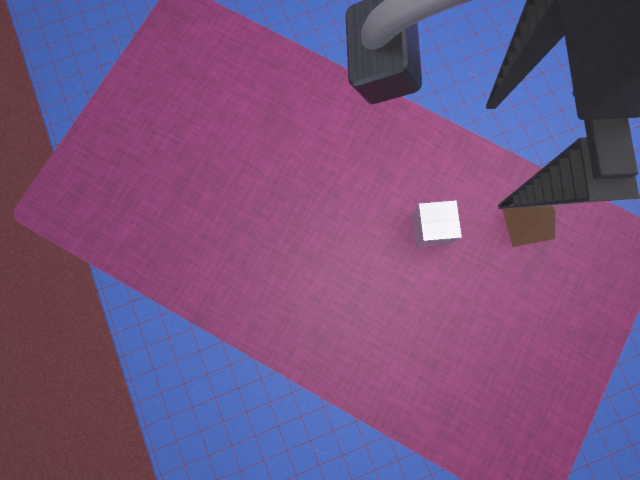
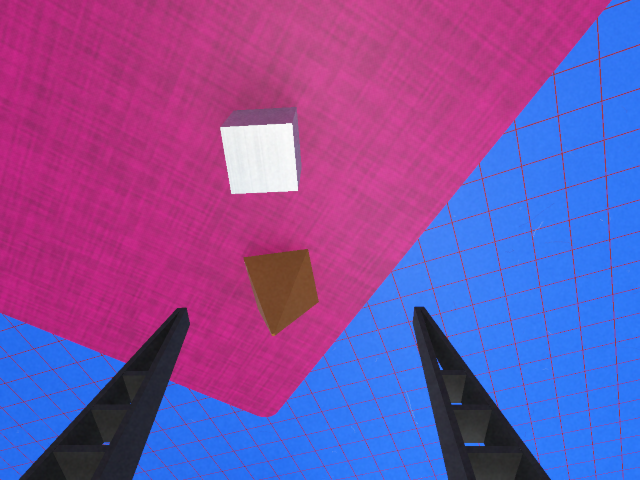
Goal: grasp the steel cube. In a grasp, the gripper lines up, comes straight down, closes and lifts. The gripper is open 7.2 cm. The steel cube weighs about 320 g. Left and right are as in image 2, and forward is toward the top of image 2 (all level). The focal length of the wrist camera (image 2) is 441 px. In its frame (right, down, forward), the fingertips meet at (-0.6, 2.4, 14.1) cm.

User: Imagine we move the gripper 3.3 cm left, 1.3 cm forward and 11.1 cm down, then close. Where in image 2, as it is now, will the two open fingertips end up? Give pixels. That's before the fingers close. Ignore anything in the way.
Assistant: (180, 161) and (316, 160)

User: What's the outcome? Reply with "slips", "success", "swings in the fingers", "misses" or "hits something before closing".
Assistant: success

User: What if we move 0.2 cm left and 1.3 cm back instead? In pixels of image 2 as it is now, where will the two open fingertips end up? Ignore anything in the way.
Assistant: (188, 346) and (403, 345)

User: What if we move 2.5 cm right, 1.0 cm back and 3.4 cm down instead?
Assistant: (279, 282) and (460, 281)
